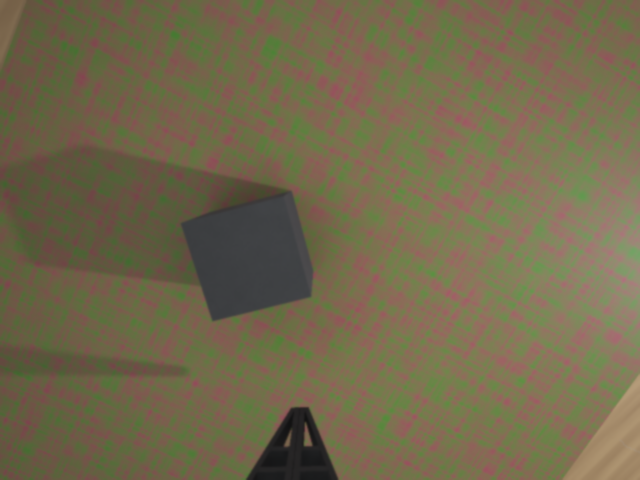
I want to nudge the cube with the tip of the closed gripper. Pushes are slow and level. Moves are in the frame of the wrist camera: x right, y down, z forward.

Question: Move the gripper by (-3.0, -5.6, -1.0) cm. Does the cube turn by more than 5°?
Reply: Yes.

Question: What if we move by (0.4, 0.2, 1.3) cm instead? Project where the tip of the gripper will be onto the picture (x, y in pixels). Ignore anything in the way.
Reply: (311, 404)

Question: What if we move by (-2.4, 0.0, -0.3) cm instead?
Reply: (242, 415)
